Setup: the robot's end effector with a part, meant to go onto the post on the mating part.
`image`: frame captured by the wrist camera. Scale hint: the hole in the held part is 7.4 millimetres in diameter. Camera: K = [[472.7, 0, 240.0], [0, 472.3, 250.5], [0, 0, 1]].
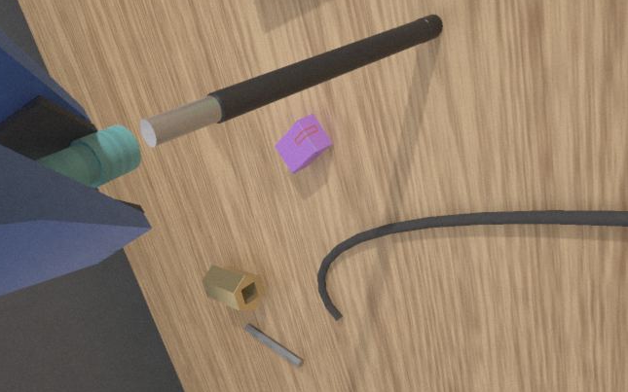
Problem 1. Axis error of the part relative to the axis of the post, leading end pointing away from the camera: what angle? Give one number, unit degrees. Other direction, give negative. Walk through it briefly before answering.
Leading end at [125, 147]
10 mm back along its center line: [91, 161]
If it were straight, that would be at [86, 162]
The difference has a component of 3.4 px towards the camera
At about 1.41 px/mm, that's 3.4 / 1.41 = 2.4 mm
Its back end leans asin(2.4 / 10) = 14° that way, so its leading end points away from the camera
=> 14

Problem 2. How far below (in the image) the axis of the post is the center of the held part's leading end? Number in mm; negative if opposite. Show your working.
Leading end at [125, 147], post at [148, 133]
Gap along the axis ≈ 5.8 mm
Pushed straight on, it lands at [146, 139]
Its miss has a component of 4.9 px down in the image
Scale that way ≈ 4.32 px/mm
Offset = 4.9 / 4.32 = 1.1 mm
=> 1.1

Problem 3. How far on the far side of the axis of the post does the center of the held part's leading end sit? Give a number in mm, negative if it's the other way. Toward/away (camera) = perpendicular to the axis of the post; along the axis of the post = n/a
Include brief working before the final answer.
Leading end at [125, 147], post at [148, 133]
Gap along the axis ≈ 5.8 mm
Pushed straight on, it lands at [146, 139]
Its miss has a component of 4.2 px away from the camera
Scale that way ≈ 1.77 px/mm
Offset = 4.2 / 1.77 = 2.4 mm
=> 2.4

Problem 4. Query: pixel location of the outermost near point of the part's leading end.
[138, 142]

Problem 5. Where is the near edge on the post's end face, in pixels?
[154, 131]

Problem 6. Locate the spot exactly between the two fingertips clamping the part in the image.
[93, 185]

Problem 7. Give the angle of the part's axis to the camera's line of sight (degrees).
54 degrees

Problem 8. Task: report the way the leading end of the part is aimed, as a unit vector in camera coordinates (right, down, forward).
[0.58, -0.47, 0.67]

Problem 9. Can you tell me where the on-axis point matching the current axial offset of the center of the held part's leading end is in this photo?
[126, 141]
